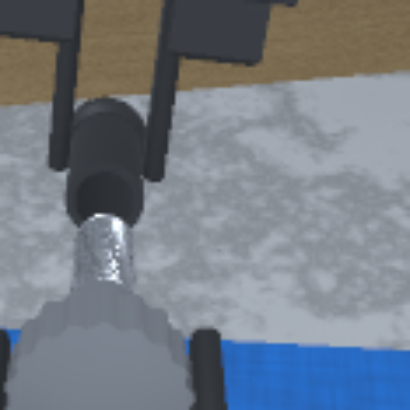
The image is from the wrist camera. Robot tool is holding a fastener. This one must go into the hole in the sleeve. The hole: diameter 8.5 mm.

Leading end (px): [105, 240]
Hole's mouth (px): [104, 200]
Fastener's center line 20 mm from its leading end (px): [102, 311]
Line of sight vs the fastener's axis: 25°
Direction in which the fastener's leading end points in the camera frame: [0.00, -0.52, 0.86]
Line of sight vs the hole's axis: 21°
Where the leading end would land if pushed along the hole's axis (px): [105, 213]
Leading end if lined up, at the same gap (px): [104, 226]
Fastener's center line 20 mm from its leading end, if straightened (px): [104, 306]

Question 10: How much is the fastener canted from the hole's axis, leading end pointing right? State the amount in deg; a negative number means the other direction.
+1

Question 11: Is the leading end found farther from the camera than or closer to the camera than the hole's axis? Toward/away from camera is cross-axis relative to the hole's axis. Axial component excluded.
Farther

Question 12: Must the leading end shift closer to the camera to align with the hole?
Yes

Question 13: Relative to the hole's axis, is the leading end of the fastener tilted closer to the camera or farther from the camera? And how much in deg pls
2° closer
